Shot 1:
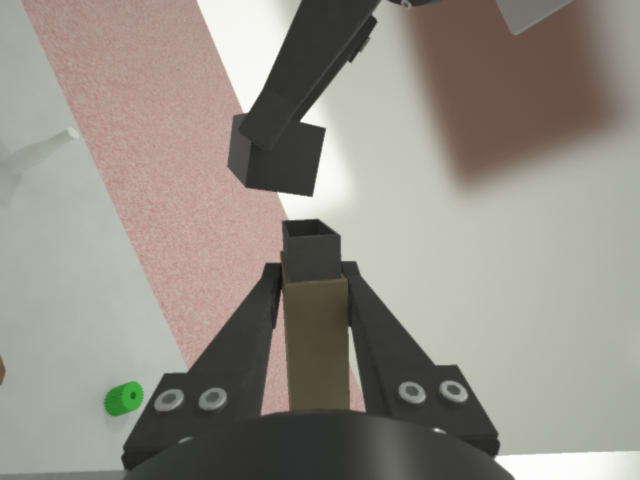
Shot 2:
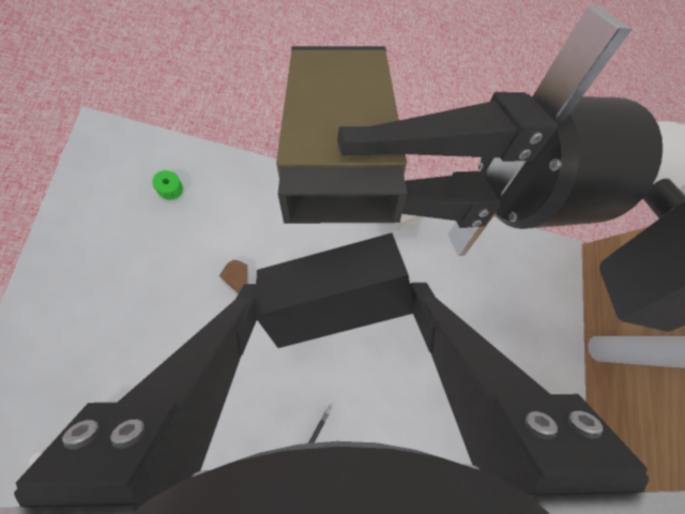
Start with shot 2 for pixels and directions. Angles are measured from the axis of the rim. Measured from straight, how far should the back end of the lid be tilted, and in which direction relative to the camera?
12°, away from the camera
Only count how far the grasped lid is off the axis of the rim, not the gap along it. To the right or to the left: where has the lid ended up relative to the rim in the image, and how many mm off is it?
To the left, 5.1 mm
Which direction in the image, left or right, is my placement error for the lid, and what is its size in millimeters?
Left, 5.1 mm
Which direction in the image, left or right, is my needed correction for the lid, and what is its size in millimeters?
Right, 5.1 mm
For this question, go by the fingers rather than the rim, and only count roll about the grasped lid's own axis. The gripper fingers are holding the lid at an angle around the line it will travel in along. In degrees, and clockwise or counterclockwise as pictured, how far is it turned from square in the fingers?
14 degrees, counterclockwise
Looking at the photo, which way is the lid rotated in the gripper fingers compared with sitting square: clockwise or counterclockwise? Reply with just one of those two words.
counterclockwise
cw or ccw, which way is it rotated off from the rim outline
ccw
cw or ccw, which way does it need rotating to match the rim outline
cw
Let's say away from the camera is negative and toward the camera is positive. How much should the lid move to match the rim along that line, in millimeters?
+16.4 mm
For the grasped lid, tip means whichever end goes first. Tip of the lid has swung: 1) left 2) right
1
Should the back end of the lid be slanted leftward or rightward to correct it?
It should be slanted leftward.
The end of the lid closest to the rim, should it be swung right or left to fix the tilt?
It should be swung right.
